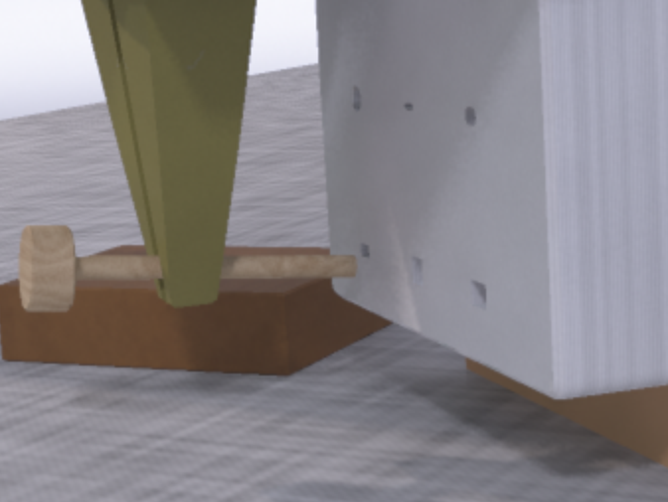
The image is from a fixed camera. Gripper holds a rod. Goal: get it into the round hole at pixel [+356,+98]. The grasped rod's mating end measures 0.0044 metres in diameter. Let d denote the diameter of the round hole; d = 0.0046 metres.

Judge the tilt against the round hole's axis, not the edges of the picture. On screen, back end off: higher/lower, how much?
Higher, 6.2°
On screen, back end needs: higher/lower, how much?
Lower, 6.2°
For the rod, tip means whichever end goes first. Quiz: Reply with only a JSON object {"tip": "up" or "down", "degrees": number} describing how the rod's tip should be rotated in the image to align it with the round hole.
{"tip": "up", "degrees": 6.2}
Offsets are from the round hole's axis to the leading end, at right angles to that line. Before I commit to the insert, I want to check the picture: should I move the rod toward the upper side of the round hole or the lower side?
Move it toward the upper side in the picture.
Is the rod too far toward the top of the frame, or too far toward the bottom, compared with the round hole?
Too far toward the bottom
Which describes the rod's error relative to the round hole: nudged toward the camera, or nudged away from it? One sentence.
It's nudged away from the camera.
